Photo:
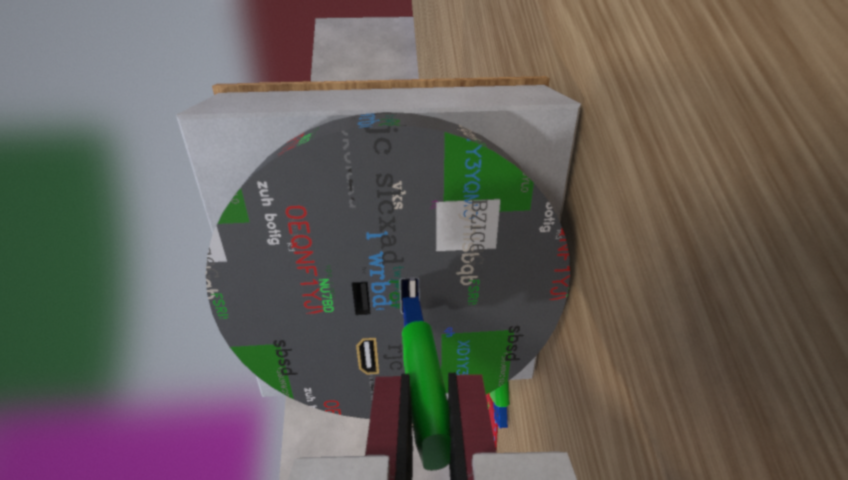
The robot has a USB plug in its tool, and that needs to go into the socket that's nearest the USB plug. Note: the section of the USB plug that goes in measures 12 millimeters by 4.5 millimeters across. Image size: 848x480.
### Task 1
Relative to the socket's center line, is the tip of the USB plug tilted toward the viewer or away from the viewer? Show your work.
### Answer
If it were straight, the USB plug would be seen about 40° from end-on
It's seen about 45° from end-on
Its rear end leans 45 - 40 = 5° away from the viewer, so its tip points toward the viewer
Answer: toward
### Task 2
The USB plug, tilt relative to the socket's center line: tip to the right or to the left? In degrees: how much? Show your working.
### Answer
Tip at [411, 312]
30 mm back along its center line: [428, 407]
If it were straight, that would be at [417, 400]
The difference has a component of 10.0 px to the right
At about 4.5 px/mm, that's 10.0 / 4.5 = 2.2 mm
Its rear end leans asin(2.2 / 30) = 4° that way, so its tip points to the left
Answer: 4° left
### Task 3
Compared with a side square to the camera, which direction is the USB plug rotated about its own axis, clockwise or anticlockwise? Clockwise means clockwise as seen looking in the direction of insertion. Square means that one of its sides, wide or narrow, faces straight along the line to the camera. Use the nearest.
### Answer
clockwise
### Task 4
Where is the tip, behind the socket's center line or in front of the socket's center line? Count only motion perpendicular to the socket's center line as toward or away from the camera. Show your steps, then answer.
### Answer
Tip at [411, 312], socket at [409, 296]
Gap along the axis ≈ 6.1 mm
Pushed straight in, it lands at [410, 298]
Its miss has a component of 2.8 px away from the viewer
Scale that way ≈ 2.7 px/mm
Offset = 2.8 / 2.7 = 1.0 mm
Answer: behind
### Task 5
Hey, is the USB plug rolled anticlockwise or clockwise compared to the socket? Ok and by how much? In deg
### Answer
1° anticlockwise
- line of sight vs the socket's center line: 38°
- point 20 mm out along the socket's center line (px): [413, 344]
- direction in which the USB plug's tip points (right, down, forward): [-0.15, -0.57, 0.81]
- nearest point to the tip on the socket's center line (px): [410, 309]
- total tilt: 7°
